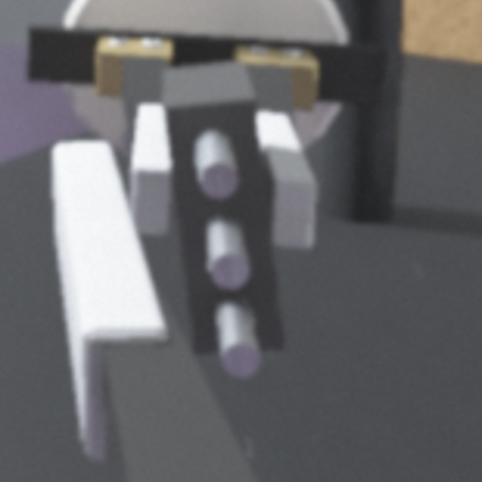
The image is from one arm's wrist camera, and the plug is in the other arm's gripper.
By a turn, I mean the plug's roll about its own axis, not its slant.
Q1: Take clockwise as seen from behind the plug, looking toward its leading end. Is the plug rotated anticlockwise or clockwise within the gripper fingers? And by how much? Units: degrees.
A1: Clockwise, 10°

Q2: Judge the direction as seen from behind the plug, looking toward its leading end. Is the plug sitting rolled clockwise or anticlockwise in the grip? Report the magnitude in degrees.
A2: Clockwise, 10°

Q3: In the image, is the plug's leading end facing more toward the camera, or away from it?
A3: Toward

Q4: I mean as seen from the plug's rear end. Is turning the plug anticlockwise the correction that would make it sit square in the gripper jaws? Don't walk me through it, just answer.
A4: Yes

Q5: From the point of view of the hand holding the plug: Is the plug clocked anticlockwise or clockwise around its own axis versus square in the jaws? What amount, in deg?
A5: Clockwise, 10°
